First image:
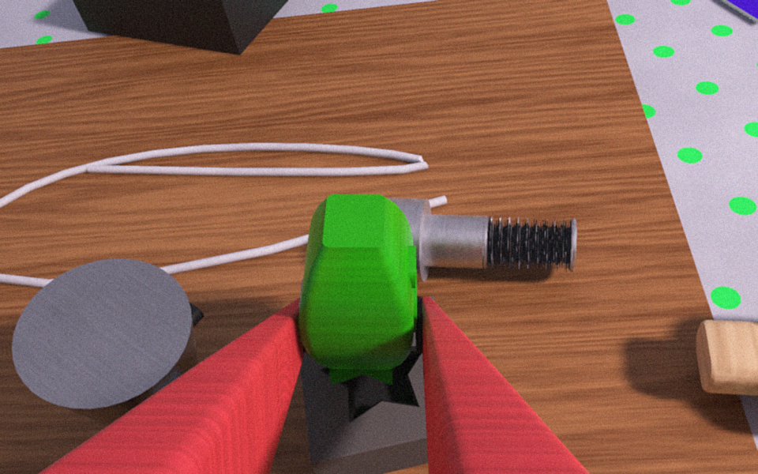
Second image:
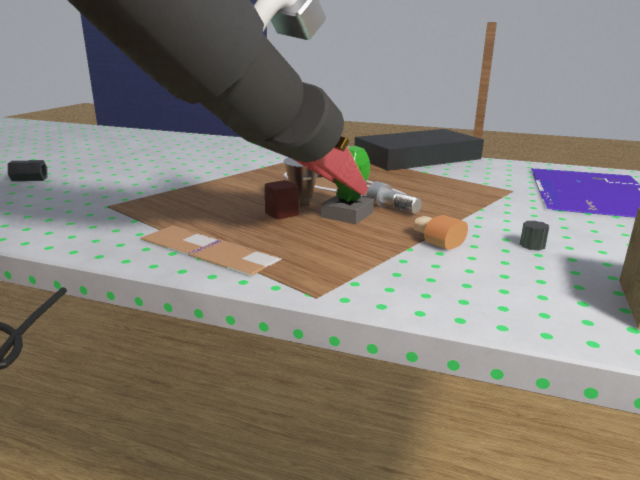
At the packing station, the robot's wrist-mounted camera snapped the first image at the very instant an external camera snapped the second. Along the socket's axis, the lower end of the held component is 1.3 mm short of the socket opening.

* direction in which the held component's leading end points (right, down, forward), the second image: [-0.11, 0.89, 0.44]
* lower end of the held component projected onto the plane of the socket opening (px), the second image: (347, 199)
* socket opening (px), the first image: (376, 372)
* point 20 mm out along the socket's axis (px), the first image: (364, 329)
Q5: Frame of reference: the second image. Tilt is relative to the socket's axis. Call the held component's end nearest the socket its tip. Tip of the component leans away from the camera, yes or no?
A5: Yes
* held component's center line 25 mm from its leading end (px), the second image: (351, 174)
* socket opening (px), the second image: (347, 201)
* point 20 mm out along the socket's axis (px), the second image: (348, 181)
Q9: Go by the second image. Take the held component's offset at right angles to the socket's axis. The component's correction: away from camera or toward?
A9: Toward the camera.
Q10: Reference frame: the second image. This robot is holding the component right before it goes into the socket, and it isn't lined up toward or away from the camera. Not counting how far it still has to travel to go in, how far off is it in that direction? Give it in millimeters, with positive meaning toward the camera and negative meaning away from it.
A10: -5.2 mm
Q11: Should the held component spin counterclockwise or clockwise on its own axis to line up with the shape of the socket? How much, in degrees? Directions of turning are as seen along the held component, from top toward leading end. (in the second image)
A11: 11° counterclockwise
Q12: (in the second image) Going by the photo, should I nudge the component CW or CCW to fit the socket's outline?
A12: Nudge it 11° CCW.
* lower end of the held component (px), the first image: (363, 357)
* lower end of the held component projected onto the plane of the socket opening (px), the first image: (364, 359)
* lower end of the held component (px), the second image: (347, 198)
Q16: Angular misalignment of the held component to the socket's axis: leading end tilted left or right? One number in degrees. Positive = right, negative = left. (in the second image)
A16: -6
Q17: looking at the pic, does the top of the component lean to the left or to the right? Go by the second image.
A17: right
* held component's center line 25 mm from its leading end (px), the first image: (359, 298)
